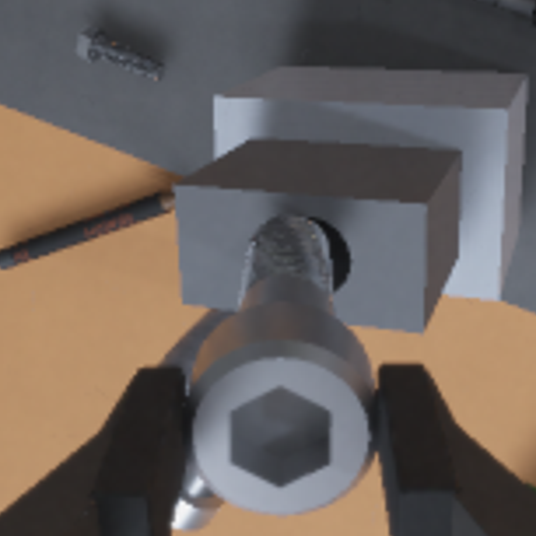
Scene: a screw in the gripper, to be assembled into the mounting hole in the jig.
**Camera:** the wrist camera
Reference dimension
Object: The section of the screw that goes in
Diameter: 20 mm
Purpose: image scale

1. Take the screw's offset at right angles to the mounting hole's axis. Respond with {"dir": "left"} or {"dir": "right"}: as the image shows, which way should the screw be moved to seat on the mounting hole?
{"dir": "right"}

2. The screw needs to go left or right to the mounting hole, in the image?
Right

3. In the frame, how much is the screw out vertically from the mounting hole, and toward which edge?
2.7 mm, toward the top edge

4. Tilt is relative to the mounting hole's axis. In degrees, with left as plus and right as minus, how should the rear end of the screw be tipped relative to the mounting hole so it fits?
+18°

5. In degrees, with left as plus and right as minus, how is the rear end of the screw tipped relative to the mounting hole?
-18°
